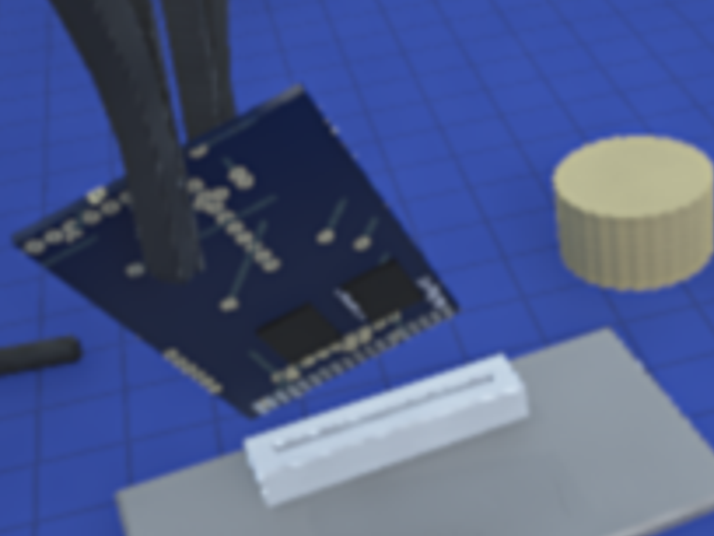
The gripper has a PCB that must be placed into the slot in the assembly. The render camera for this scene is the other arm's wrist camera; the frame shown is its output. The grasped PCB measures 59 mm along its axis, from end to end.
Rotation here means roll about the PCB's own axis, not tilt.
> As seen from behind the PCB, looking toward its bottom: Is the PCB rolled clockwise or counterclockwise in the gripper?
counterclockwise
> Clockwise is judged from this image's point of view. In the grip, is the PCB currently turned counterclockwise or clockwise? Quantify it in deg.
counterclockwise, 30 deg
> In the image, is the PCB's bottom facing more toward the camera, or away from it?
away
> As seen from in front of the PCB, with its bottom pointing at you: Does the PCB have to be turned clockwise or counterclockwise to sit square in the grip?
counterclockwise
